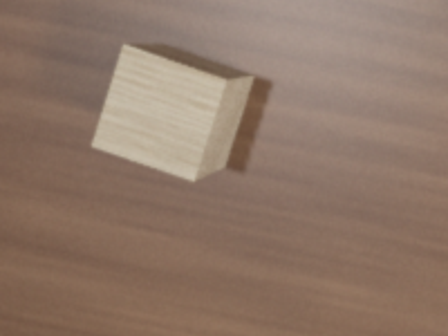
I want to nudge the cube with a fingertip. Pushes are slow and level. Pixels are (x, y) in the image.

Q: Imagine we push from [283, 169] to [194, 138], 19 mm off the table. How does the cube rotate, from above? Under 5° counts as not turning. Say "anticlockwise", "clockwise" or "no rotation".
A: clockwise

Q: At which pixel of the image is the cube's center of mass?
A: [177, 109]
